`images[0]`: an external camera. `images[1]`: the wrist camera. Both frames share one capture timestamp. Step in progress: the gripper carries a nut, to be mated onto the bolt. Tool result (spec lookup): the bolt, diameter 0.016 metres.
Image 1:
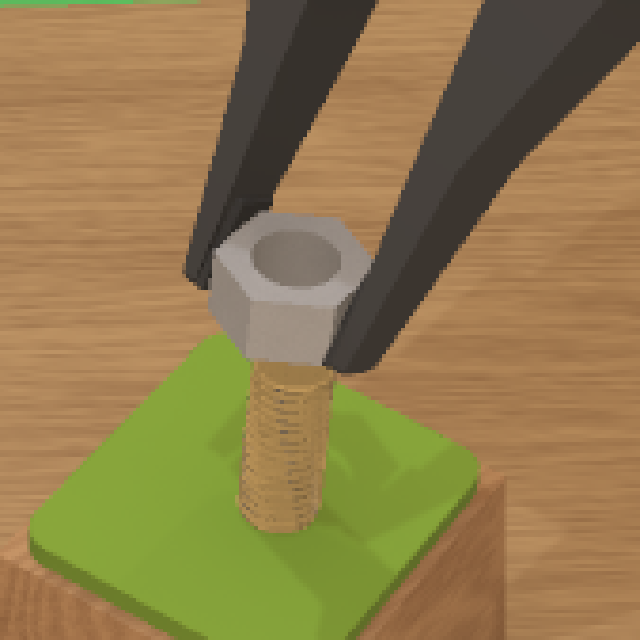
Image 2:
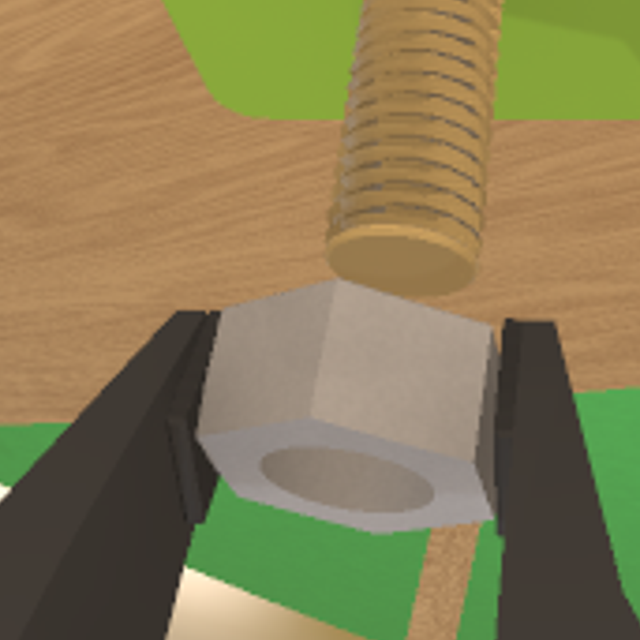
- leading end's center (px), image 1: (289, 318)
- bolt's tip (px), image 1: (295, 358)
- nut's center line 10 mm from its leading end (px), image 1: (294, 274)
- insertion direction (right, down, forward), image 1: [-0.12, 0.79, 0.60]
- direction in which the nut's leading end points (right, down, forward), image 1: [-0.12, 0.84, 0.53]
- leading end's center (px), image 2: (369, 351)
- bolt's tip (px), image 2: (400, 268)
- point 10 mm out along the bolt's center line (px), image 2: (390, 361)
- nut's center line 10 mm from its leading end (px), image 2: (353, 446)
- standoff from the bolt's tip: 9.0 mm
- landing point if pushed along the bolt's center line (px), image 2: (379, 267)
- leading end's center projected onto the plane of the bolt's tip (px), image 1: (285, 353)
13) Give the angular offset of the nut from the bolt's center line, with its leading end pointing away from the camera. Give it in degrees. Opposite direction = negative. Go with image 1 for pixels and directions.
-5
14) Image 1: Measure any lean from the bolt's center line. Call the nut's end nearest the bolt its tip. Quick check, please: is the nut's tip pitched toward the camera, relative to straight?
Yes
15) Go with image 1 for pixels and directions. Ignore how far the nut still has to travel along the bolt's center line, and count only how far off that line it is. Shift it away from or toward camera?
Toward
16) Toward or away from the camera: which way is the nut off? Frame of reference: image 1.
Away from the camera
